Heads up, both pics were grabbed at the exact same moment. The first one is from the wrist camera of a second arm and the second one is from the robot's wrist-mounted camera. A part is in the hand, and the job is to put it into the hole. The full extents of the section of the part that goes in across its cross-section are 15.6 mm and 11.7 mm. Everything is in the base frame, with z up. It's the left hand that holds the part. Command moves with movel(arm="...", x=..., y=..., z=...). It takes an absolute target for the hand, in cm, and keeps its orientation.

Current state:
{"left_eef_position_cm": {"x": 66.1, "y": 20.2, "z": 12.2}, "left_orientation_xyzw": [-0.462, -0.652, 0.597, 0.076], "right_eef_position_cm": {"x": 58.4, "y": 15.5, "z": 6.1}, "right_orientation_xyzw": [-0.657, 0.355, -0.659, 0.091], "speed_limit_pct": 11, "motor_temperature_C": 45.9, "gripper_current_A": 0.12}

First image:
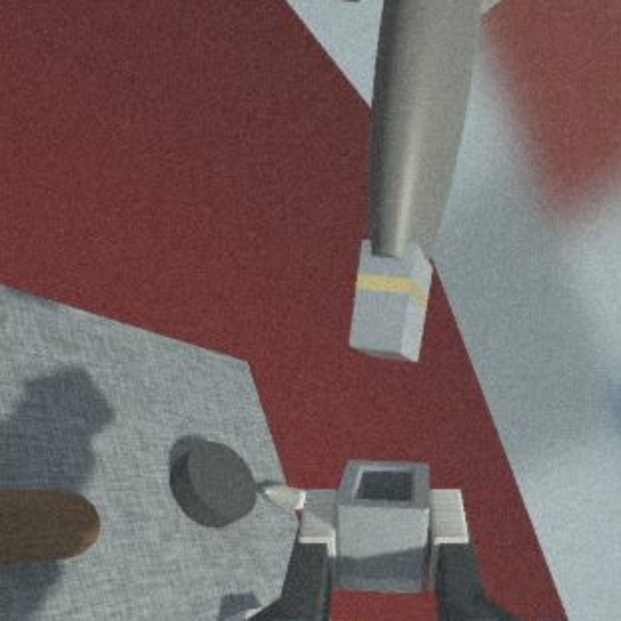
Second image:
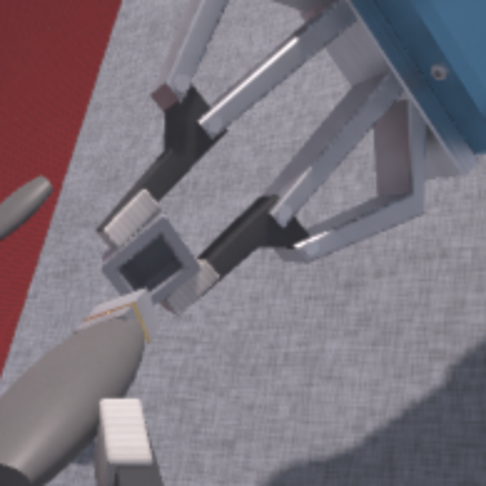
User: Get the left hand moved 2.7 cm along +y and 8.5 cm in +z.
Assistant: movel(arm="left", x=66.1, y=22.9, z=20.7)
